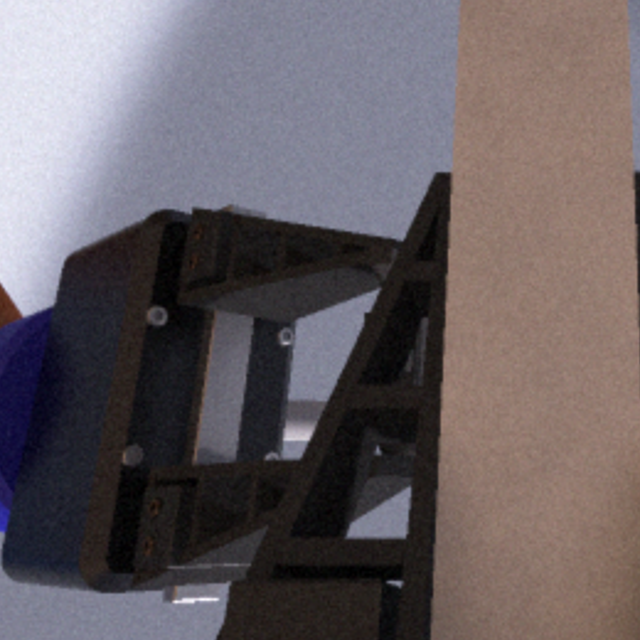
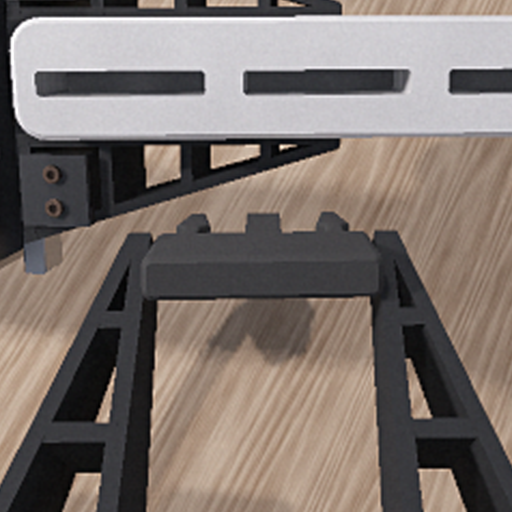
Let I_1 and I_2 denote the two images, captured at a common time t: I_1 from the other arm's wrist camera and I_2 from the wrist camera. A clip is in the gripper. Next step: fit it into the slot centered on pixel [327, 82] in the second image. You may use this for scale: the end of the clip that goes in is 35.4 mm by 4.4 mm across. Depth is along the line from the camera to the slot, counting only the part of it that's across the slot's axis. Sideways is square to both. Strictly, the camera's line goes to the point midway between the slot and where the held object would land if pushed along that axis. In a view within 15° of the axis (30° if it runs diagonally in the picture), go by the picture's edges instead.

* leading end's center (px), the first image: (374, 332)
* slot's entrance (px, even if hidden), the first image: (543, 249)
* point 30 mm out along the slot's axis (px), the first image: (546, 289)
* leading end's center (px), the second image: (263, 222)
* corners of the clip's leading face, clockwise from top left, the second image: (190, 213), (336, 211), (336, 231), (190, 233)
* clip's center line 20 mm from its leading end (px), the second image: (263, 243)
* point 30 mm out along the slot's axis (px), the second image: (338, 87)
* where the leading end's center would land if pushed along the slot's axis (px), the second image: (263, 219)
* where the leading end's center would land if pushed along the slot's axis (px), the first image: (371, 328)
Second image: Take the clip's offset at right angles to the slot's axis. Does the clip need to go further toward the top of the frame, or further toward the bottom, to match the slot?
Further toward the top
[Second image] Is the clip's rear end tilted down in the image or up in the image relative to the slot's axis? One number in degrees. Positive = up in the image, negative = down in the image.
1
